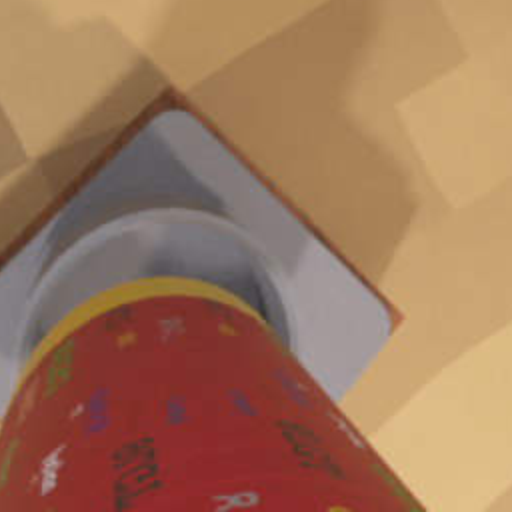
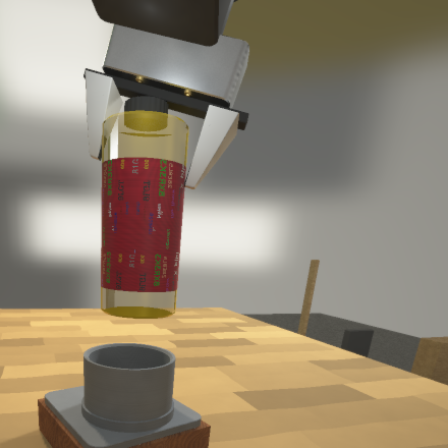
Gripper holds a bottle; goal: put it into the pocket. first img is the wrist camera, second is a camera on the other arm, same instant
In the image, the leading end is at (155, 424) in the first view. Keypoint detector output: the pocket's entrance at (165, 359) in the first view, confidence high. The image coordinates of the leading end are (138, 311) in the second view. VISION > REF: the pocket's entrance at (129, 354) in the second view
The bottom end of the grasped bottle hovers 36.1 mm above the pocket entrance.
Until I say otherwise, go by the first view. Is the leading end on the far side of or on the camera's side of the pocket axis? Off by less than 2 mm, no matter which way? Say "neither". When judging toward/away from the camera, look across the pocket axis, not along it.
neither
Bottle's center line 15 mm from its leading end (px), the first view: (162, 455)
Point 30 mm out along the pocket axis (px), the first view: (177, 402)
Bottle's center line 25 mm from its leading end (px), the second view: (139, 280)
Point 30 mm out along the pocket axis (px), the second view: (131, 319)
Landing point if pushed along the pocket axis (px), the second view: (136, 354)
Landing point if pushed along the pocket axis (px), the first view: (144, 368)
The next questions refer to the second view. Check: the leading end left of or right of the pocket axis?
Right
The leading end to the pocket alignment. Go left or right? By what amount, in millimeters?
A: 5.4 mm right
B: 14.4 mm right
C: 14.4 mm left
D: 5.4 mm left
D
